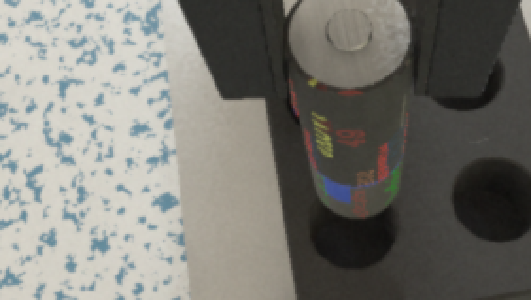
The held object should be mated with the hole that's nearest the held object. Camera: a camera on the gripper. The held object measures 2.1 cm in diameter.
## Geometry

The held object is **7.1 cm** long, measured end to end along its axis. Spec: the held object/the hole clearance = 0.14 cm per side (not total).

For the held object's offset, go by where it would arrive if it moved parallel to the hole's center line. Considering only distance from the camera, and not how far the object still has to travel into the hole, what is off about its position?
It is too far from the camera
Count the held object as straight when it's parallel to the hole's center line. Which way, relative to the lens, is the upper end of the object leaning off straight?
Toward the lens
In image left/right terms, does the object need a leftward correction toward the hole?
Yes
